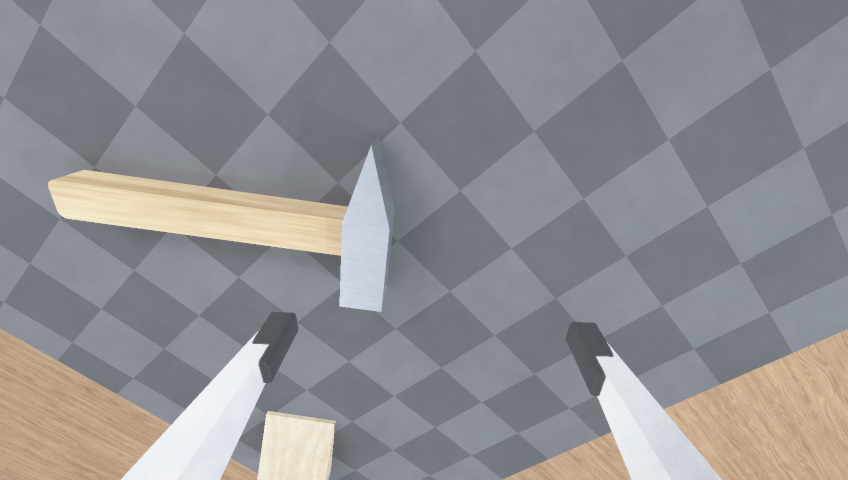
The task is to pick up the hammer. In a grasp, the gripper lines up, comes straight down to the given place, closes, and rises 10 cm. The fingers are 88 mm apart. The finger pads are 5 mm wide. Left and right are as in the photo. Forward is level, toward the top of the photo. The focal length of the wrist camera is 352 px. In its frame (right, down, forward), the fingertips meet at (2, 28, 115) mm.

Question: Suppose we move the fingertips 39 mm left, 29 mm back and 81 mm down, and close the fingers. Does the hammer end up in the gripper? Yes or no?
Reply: Yes

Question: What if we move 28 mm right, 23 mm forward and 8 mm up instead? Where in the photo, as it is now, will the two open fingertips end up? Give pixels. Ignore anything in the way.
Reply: (372, 278) and (693, 288)
